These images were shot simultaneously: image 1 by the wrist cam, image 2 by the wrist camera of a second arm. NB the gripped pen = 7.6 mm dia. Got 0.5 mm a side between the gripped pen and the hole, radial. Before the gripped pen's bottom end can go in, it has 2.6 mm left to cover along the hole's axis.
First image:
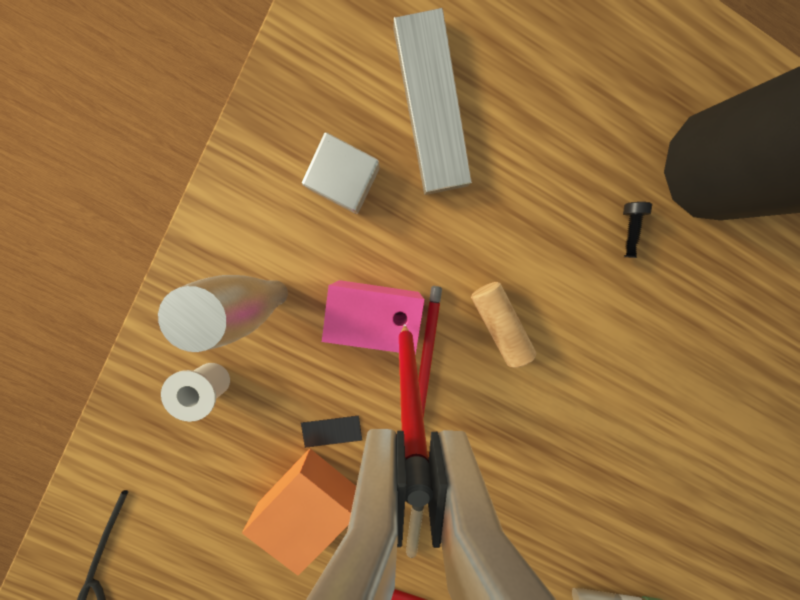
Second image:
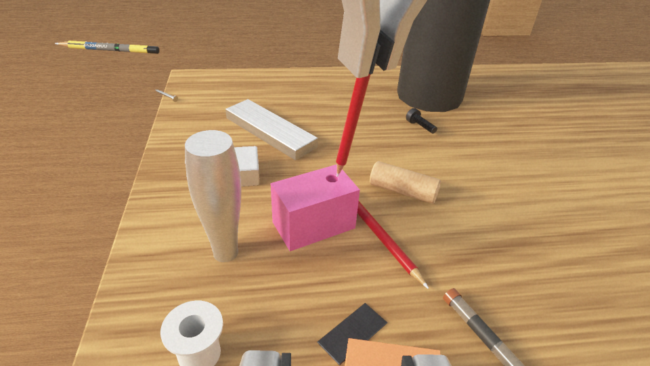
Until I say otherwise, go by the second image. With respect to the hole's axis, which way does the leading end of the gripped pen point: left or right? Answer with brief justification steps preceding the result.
Leading end at (337, 176)
50 mm back along its center line: (350, 125)
If it were straight, that would be at (341, 116)
The difference has a component of 9.3 px right
At about 1.55 px/mm, that's 9.3 / 1.55 = 6.0 mm
Its back end leans asin(6.0 / 50) = 7° that way, so its leading end points left
Answer: Left

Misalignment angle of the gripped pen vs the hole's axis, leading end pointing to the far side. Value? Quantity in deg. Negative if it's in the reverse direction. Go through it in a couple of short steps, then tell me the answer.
Leading end at (337, 176)
50 mm back along its center line: (350, 125)
If it were straight, that would be at (341, 116)
The difference has a component of 6.5 px to the near side
At about 0.82 px/mm, that's 6.5 / 0.82 = 7.9 mm
Its back end leans asin(7.9 / 50) = 9° that way, so its leading end points to the far side
Answer: 9

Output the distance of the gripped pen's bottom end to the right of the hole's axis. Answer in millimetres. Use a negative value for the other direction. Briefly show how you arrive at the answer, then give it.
Leading end at (337, 176), hole at (332, 178)
Gap along the axis ≈ 2.6 mm
Pushed straight in, it lands at (337, 179)
Its miss has a component of 5.1 px right
Scale that way ≈ 1.37 px/mm
Offset = 5.1 / 1.37 = 3.7 mm
Answer: 3.7
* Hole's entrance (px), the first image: (400, 319)
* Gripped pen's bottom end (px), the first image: (404, 324)
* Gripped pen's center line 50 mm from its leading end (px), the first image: (408, 371)
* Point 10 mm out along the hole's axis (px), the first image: (400, 322)
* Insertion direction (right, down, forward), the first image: [-0.03, -0.13, 0.99]
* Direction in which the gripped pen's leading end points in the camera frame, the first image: [-0.02, -0.33, 0.94]
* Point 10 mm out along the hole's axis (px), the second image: (332, 167)
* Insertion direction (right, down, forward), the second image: [-0.04, 0.77, 0.63]
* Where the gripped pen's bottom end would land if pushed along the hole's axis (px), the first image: (404, 323)

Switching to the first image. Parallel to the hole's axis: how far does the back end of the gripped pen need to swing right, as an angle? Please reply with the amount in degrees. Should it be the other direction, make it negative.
1

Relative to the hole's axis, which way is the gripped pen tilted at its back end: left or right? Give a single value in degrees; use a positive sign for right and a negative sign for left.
-1

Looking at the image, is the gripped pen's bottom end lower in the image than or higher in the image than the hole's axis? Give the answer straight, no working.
Lower

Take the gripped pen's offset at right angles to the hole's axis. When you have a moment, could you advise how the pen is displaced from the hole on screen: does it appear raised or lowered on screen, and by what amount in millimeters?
Lowered, 2.8 mm
